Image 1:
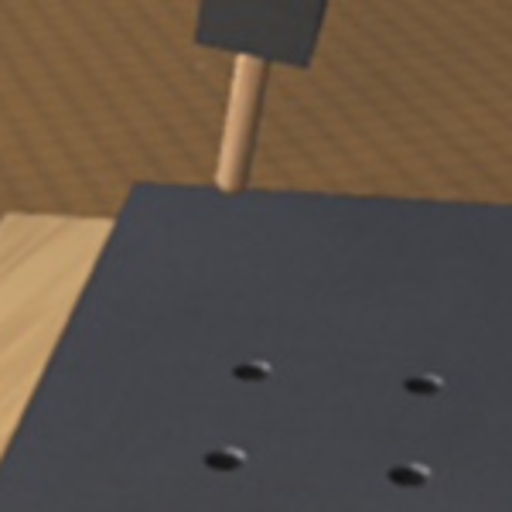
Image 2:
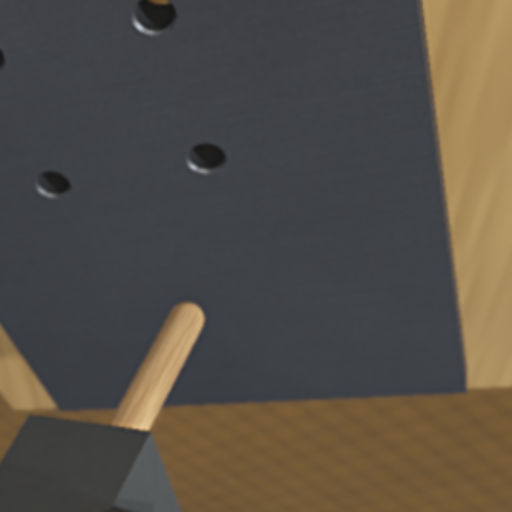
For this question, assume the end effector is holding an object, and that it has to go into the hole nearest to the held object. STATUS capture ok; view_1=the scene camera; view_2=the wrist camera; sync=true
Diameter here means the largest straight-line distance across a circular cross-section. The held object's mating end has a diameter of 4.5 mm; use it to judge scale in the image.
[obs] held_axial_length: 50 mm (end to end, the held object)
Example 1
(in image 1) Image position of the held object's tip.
(230, 190)
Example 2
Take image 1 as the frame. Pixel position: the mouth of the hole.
(251, 371)
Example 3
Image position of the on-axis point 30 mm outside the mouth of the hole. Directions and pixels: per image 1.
(250, 181)
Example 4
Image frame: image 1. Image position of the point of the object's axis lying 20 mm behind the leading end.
(252, 71)
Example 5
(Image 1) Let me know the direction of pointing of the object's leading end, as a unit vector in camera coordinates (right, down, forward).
[-0.12, 0.85, 0.51]
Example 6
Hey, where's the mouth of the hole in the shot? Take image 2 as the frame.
(206, 158)
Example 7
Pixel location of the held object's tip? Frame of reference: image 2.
(192, 308)
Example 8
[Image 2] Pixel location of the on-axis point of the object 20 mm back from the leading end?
(131, 421)
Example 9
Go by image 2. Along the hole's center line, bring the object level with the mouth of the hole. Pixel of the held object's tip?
(220, 147)
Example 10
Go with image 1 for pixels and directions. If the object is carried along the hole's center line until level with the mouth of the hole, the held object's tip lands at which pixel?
(232, 374)
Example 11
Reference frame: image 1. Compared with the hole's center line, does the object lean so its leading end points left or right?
Left
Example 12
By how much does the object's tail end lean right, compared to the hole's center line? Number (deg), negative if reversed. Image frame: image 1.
9
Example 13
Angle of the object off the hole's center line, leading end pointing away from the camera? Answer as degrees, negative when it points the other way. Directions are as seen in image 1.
11
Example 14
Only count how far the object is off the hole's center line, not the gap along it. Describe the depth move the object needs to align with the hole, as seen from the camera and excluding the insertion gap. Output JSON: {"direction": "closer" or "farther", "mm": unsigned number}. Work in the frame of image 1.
{"direction": "farther", "mm": 1.0}
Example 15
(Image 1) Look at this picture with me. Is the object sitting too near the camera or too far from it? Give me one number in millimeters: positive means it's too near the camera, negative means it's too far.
+1.0 mm
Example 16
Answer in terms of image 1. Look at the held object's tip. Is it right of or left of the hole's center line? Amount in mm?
2.7 mm left
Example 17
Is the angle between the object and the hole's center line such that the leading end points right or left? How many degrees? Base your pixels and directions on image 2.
14° right
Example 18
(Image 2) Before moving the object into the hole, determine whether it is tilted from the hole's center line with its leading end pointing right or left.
Right
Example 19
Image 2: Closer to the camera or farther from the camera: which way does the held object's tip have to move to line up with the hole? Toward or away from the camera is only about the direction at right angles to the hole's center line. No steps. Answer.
Farther
